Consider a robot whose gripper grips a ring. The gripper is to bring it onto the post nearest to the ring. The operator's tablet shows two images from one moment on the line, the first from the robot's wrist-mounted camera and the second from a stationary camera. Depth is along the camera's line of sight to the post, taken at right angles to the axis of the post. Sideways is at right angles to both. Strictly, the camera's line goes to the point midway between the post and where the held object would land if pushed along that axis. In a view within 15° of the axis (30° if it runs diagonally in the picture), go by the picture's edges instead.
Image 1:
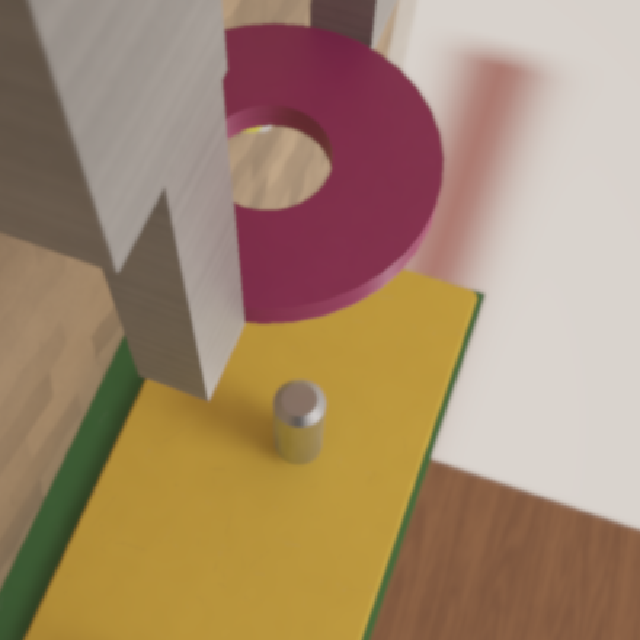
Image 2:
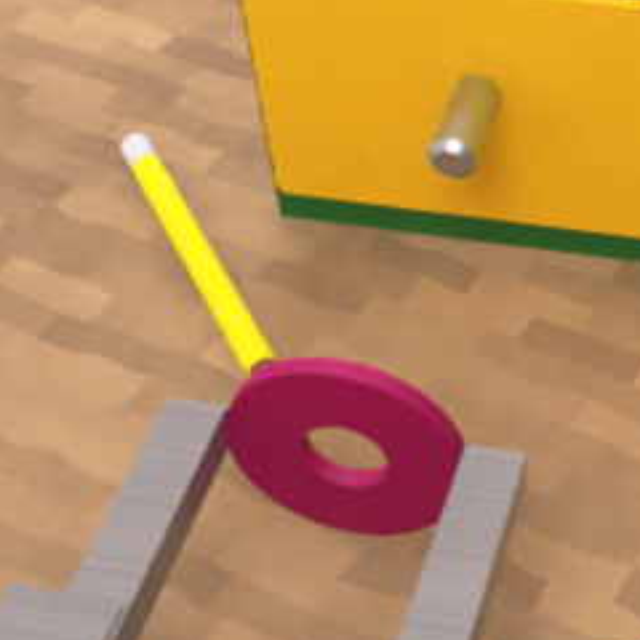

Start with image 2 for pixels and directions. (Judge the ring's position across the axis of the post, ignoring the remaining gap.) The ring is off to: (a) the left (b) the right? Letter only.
b
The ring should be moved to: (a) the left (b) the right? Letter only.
a
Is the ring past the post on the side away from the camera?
Yes
